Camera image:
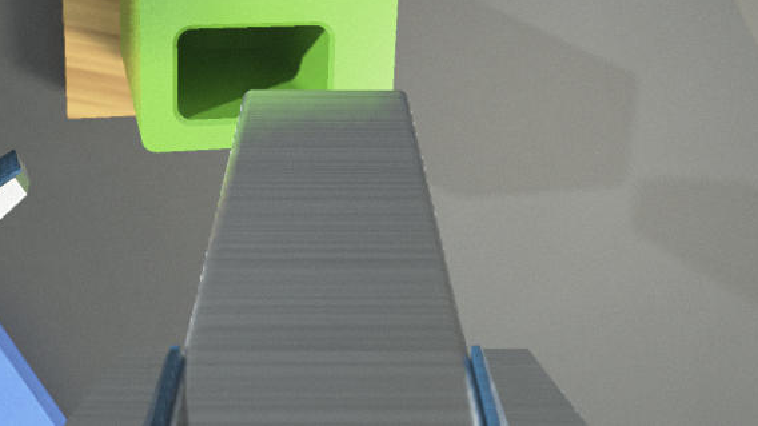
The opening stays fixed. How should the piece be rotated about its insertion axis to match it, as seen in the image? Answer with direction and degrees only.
clockwise 2 degrees

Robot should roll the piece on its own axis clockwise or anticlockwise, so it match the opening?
clockwise

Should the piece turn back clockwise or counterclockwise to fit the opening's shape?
clockwise

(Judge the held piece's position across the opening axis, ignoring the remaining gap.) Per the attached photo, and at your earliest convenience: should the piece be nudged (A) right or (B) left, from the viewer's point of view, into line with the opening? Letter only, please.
B

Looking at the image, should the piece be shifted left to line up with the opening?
Yes

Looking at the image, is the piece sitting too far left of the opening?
No

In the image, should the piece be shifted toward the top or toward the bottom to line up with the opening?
Toward the top

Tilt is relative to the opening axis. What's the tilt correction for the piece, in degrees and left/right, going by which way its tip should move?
14° left
